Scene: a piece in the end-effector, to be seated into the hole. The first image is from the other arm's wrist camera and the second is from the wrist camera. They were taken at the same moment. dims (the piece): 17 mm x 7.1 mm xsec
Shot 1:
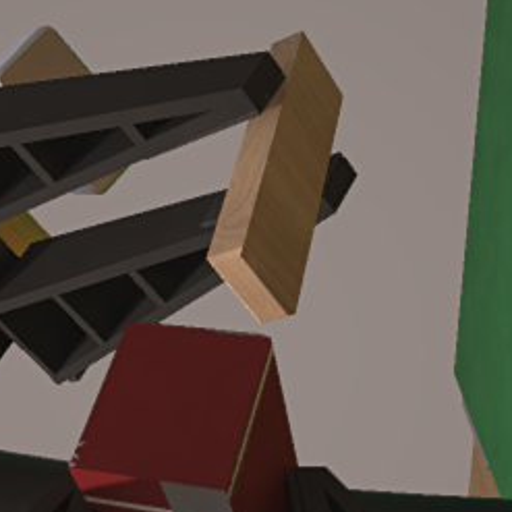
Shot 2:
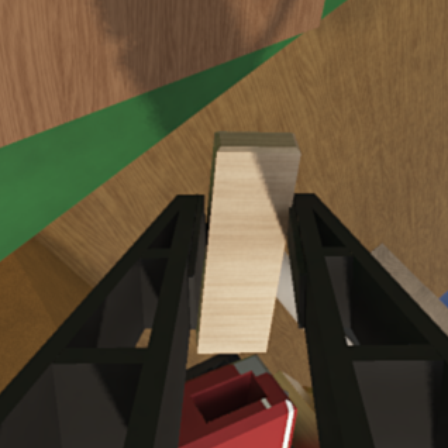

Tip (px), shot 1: [250, 290]
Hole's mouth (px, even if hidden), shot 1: [217, 382]
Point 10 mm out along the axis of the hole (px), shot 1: [234, 332]
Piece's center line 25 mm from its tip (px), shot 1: [277, 189]
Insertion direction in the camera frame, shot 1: [-0.27, 0.78, -0.56]
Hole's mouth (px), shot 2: [229, 395]
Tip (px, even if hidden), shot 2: [230, 343]
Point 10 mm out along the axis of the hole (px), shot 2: [233, 369]
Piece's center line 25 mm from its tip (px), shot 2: [240, 270]
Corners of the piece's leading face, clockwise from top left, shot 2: [199, 335], [258, 334], [261, 351], [200, 353]
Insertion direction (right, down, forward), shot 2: [-0.09, 0.88, 0.47]
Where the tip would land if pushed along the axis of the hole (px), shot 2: [223, 399]
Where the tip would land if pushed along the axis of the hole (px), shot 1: [218, 390]

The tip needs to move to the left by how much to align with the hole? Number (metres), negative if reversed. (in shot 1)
0.0005

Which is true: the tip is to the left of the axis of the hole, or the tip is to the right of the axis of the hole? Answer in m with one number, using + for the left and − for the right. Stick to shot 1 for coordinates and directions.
-0.0005

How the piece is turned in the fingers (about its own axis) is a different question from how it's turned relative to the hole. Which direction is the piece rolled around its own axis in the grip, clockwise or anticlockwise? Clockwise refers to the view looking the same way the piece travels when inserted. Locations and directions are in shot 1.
Anticlockwise

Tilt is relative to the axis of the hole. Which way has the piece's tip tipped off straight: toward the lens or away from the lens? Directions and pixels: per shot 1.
Toward the lens, by 3°.

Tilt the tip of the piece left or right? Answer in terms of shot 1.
Left

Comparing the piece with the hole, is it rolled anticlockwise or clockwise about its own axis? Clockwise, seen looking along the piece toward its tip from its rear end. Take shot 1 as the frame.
Clockwise

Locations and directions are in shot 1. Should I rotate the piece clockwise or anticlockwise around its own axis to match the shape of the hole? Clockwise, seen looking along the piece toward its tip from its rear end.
Anticlockwise

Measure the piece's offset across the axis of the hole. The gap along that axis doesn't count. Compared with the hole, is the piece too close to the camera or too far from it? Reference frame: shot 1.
Too far
